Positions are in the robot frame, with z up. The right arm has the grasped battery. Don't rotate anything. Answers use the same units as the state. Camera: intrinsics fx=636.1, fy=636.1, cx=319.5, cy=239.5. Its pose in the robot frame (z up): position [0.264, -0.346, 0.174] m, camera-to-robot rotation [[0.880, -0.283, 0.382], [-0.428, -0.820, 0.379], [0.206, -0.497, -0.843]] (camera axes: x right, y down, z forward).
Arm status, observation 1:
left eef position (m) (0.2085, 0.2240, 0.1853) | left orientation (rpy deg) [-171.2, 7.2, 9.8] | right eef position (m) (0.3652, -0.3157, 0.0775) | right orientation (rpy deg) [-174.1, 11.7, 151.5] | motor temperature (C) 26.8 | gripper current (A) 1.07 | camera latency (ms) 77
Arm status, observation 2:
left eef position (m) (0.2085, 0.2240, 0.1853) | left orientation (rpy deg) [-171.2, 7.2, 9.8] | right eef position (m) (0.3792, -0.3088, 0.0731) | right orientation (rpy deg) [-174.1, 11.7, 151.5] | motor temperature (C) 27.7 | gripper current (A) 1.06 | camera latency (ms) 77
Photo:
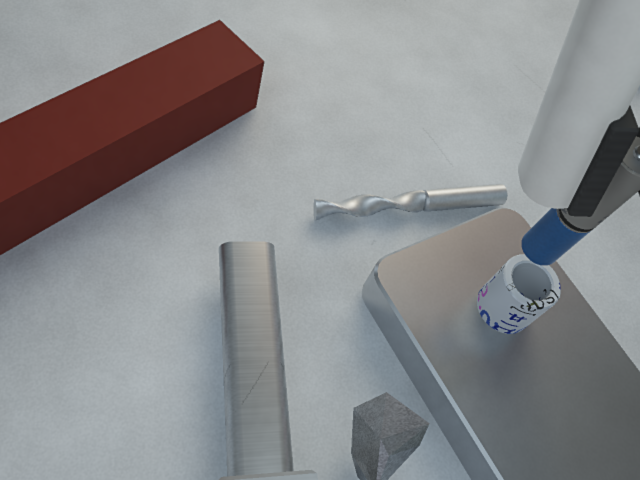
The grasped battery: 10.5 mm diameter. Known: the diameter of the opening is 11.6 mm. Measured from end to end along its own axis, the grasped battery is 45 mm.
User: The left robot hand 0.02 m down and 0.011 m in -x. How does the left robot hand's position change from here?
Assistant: (-0.0110, 0.0000, -0.0200)
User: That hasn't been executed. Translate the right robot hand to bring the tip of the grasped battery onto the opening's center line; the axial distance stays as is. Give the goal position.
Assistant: (0.3783, -0.3143, 0.0731)
